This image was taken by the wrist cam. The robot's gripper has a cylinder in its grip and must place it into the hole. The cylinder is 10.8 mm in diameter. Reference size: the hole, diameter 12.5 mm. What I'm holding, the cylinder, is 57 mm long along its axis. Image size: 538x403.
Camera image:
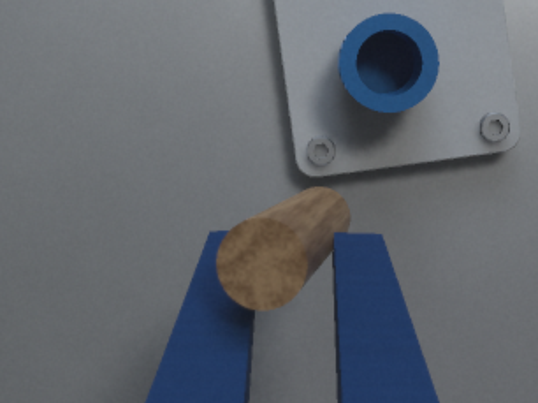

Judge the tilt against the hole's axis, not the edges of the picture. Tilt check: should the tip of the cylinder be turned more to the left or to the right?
left
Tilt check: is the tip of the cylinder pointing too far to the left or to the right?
right
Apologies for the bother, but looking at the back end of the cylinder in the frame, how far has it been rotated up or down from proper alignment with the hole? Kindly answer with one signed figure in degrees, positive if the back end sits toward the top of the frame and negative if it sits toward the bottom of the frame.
+4°
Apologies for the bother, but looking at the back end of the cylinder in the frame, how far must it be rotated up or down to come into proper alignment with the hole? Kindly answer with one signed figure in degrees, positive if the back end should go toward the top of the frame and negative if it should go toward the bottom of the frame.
-4°
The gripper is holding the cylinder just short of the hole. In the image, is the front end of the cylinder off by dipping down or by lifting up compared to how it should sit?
down
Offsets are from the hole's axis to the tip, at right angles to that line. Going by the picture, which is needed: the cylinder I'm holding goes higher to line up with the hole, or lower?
higher
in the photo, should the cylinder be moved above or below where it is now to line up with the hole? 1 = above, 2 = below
1
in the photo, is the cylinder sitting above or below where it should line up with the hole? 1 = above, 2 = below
2
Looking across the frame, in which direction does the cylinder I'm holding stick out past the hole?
To the left.
